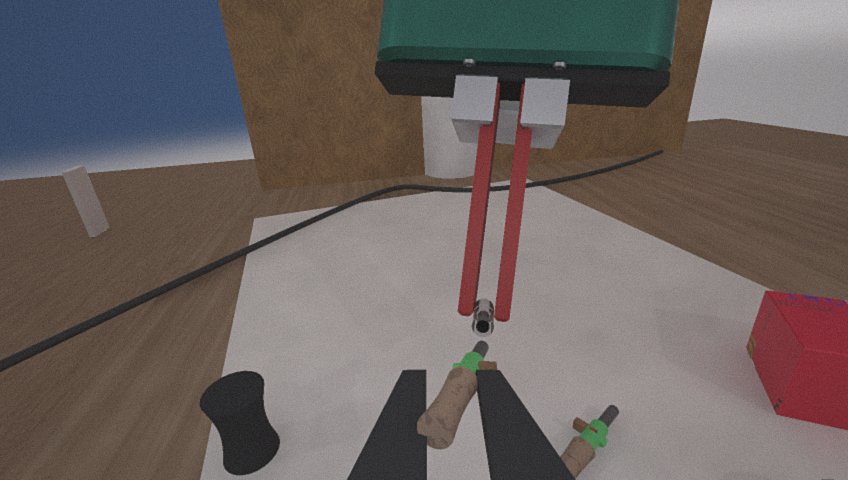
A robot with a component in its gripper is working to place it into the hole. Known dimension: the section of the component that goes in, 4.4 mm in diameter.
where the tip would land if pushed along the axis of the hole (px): (483, 330)

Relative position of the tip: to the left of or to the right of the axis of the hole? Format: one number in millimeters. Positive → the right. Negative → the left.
0.3
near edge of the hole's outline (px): (483, 320)
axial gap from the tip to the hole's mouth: 14.7 mm

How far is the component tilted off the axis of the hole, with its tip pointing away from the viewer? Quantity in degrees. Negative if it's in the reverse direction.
-1

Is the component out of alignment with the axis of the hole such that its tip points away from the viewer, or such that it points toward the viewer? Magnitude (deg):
1° toward
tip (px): (482, 346)

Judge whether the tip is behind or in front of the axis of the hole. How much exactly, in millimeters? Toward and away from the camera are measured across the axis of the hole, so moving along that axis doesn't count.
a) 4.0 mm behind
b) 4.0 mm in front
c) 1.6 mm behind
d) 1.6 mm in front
c

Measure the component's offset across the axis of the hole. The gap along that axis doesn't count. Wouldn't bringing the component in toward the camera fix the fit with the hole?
Yes
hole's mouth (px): (482, 326)
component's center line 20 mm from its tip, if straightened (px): (480, 374)

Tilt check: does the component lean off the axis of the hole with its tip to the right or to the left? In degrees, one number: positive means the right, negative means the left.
11
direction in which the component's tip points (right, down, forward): [0.36, -0.15, 0.92]
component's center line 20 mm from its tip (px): (467, 374)
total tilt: 11°
